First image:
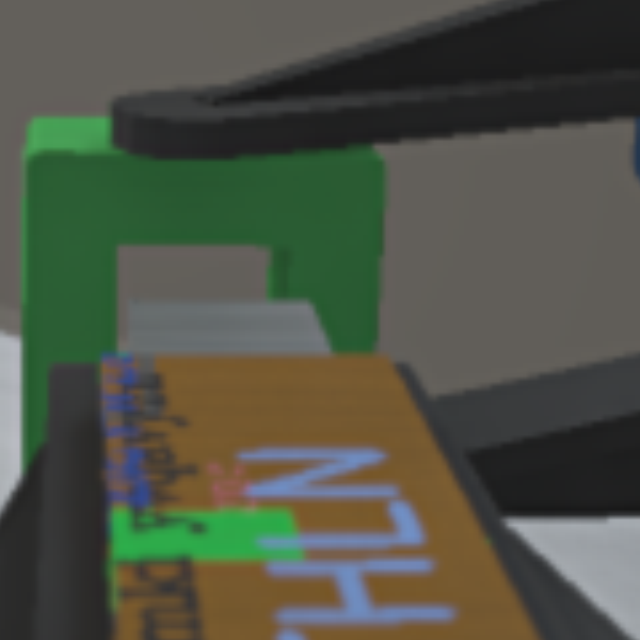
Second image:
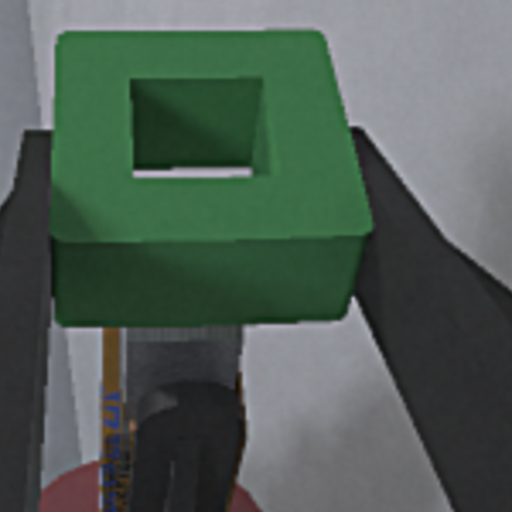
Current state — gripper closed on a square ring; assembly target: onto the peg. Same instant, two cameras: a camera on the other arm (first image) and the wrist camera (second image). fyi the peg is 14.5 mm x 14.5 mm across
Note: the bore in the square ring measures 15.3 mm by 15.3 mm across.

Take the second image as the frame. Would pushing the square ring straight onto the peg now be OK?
Yes. It's lined up and straight, so push it straight on.
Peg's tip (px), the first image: [215, 385]
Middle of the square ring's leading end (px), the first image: [201, 328]
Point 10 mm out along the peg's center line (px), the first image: [206, 345]
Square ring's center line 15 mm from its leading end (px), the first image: [190, 279]
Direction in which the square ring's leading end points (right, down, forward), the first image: [-0.01, 0.19, -0.98]
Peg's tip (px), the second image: [182, 294]
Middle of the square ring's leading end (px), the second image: [193, 216]
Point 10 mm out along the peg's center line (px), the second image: [188, 245]
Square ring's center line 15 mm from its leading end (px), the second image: [202, 126]
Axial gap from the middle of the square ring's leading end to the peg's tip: 15.4 mm
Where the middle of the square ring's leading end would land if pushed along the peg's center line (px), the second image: [184, 294]
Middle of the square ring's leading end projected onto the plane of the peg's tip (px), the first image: [216, 388]

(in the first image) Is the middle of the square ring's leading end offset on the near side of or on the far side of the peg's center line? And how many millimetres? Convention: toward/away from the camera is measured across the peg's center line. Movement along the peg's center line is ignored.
Far side, 0.2 mm
